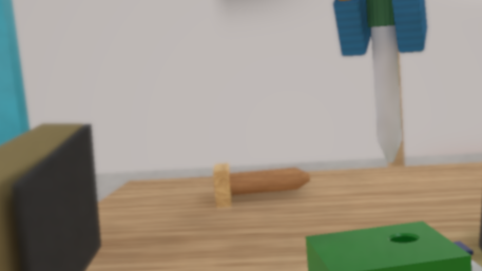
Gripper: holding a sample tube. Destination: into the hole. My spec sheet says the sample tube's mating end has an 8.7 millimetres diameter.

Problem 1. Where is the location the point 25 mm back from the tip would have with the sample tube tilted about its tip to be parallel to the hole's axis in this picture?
(386, 91)
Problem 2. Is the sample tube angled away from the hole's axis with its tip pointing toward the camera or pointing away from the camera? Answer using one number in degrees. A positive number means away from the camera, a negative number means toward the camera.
0.0
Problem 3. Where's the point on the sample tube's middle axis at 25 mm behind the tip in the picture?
(386, 91)
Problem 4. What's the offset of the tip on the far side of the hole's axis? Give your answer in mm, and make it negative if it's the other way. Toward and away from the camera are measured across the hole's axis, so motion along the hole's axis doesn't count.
-2.4
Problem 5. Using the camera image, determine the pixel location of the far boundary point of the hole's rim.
(403, 233)
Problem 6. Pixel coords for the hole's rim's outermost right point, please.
(417, 237)
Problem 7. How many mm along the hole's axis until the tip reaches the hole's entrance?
28.8 mm
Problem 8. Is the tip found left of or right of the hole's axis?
Left
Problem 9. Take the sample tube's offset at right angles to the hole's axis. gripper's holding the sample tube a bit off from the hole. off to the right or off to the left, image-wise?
to the left
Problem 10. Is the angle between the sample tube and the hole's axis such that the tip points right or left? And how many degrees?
0.0 degrees
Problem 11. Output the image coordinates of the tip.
(390, 161)
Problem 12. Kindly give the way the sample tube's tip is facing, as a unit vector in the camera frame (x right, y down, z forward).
[0.07, 0.98, 0.16]
